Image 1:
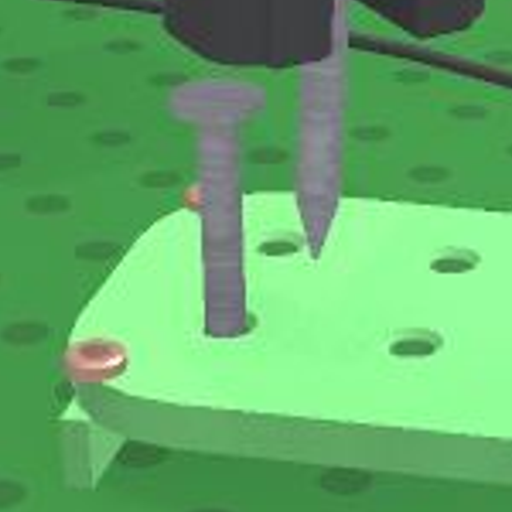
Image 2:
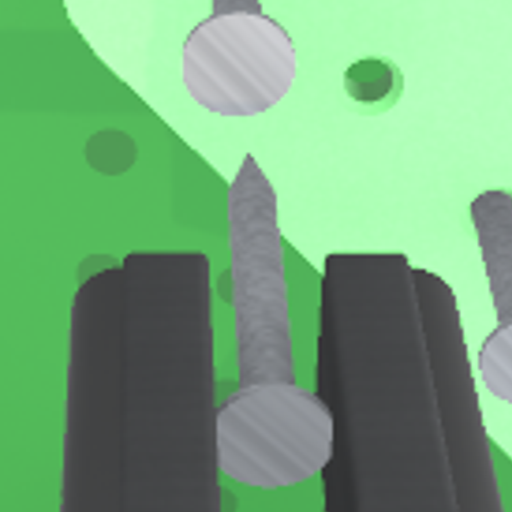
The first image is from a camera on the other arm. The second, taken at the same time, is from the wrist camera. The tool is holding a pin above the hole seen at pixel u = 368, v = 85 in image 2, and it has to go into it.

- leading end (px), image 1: (315, 258)
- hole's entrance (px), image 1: (411, 341)
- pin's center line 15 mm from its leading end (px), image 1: (321, 123)
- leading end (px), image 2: (248, 156)
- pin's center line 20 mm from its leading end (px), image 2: (259, 284)
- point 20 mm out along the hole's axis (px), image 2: (386, 186)
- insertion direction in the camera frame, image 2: [0.03, -0.51, 0.86]
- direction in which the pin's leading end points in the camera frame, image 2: [0.00, -0.57, 0.82]
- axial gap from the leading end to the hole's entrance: 13.6 mm
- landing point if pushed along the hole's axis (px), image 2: (245, 90)
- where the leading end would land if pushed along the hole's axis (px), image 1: (317, 376)
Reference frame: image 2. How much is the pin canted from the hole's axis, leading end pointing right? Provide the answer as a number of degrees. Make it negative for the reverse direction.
-1
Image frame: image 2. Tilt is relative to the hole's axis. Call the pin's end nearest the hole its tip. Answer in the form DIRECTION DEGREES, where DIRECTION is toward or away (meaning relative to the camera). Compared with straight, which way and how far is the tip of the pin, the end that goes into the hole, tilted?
toward 4
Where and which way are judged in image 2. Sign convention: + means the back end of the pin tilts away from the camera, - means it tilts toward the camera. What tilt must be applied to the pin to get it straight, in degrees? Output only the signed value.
-4
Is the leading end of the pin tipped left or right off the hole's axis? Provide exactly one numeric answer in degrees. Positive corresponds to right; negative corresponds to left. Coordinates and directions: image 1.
-3
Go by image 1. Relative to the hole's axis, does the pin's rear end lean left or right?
right
